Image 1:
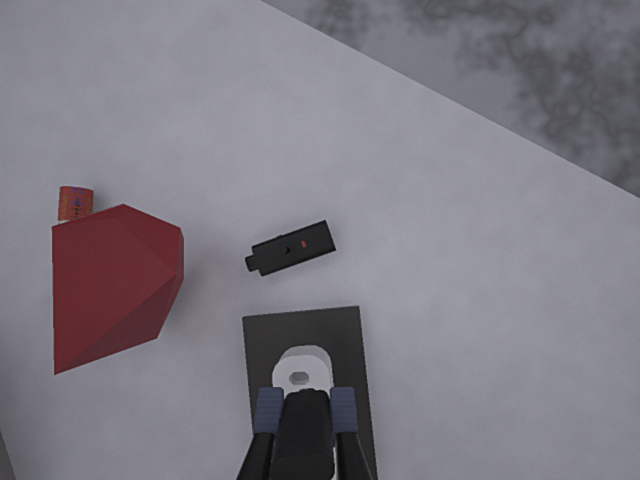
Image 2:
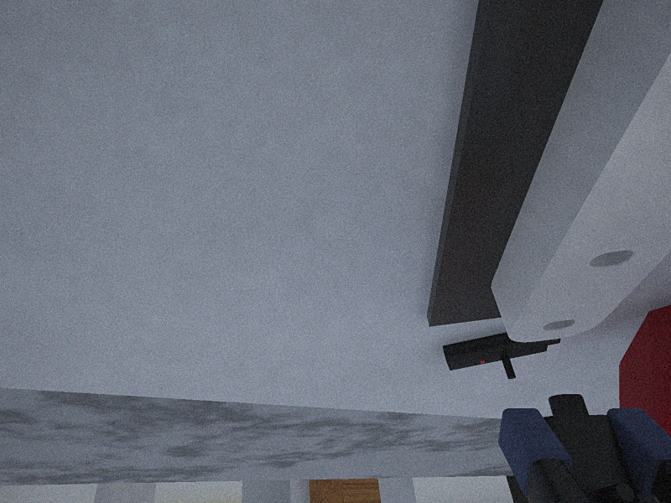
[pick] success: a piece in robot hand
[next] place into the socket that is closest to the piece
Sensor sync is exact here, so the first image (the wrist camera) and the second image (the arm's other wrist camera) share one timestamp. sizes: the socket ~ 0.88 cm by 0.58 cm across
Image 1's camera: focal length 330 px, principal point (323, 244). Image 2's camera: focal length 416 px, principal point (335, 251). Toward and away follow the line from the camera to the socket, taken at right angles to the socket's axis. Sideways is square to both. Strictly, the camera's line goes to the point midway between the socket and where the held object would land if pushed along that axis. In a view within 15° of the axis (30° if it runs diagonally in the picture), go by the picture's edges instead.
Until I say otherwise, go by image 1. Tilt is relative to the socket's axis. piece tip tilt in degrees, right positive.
-5

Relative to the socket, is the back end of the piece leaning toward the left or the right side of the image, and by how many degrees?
Toward the right side, 5 degrees

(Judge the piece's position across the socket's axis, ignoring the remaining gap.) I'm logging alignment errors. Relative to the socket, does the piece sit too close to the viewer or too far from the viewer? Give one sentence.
It sits too close to the viewer.

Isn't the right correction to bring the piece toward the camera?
No

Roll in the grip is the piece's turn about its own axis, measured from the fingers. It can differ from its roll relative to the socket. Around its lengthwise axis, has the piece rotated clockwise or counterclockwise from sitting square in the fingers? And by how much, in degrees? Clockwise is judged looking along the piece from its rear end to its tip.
Counterclockwise, 5°

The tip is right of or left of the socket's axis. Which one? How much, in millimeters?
Right, 5 mm

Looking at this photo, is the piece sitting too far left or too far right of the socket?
It's sitting too far right.

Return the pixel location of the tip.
(307, 394)

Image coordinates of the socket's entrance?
(299, 378)

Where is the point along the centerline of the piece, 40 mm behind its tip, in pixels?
(303, 457)

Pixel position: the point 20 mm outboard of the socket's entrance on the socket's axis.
(291, 397)

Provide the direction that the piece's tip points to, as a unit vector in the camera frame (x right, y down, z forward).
[-0.02, 0.03, 1.00]

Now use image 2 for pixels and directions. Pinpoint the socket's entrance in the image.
(559, 325)

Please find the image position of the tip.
(564, 396)

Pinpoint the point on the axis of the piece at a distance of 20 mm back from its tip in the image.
(593, 487)

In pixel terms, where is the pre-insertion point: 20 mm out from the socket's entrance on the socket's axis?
(591, 398)

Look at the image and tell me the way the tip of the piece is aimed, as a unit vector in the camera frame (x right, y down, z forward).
[0.00, -0.81, 0.58]

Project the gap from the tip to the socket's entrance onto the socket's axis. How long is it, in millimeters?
19 mm

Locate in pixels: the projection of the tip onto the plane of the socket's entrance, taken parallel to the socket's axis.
(537, 328)

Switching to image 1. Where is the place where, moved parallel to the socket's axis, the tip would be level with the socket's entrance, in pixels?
(312, 377)

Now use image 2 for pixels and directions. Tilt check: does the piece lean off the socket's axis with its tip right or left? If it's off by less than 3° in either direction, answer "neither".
Right

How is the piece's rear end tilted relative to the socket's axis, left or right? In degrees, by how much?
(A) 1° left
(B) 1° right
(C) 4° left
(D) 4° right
C
